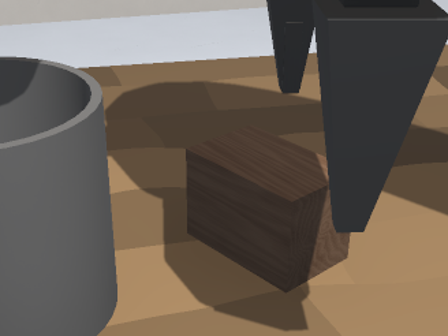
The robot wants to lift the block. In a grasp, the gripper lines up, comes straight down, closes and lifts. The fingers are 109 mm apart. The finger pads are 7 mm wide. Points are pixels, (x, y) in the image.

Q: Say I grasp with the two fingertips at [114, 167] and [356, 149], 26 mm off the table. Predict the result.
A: It slips out as the fingers close.
